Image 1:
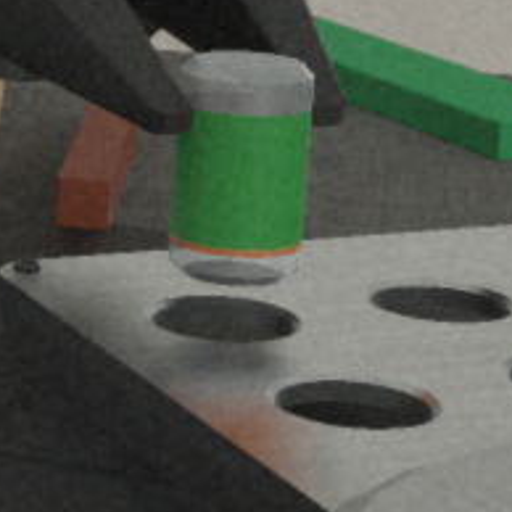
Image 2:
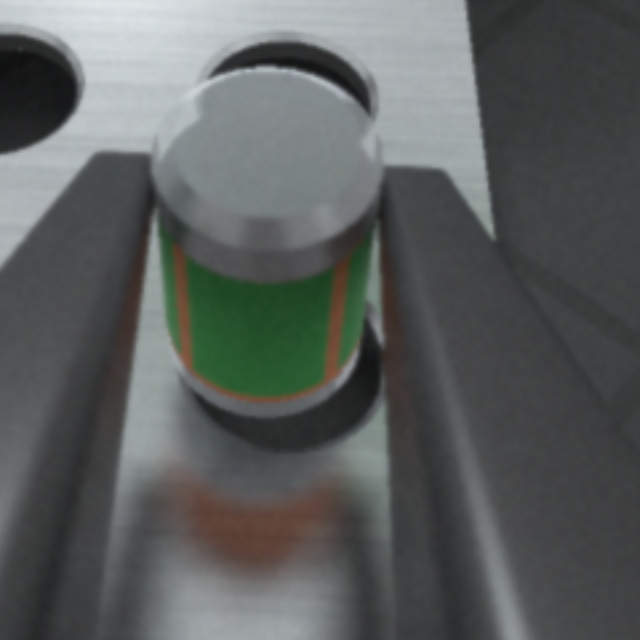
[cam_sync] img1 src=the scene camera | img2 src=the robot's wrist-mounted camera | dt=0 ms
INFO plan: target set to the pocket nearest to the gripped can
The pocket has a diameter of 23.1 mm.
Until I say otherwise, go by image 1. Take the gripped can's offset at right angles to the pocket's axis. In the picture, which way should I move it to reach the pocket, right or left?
left
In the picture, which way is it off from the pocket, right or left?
right
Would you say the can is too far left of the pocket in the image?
No
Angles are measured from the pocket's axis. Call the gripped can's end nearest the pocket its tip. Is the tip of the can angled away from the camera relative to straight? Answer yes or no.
no
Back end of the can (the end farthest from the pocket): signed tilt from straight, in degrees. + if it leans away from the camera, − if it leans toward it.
2°
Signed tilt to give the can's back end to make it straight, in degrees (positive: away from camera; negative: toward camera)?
-2°
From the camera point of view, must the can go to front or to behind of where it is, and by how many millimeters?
To front, 3.2 mm
